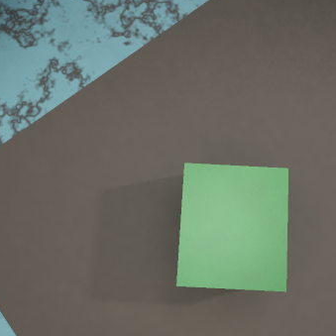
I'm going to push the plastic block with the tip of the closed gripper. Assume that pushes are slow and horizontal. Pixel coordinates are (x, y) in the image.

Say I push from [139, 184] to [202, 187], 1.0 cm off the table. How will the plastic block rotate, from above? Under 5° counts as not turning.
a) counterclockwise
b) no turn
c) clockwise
c

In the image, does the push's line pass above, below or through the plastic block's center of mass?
Above it

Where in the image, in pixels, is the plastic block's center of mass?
[231, 225]
